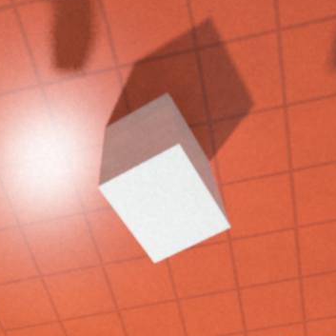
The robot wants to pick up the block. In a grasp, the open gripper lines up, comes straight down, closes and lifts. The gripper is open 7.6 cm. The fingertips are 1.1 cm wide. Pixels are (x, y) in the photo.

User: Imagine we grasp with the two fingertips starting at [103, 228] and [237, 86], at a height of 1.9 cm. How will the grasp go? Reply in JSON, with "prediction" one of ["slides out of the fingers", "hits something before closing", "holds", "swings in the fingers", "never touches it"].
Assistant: {"prediction": "holds"}
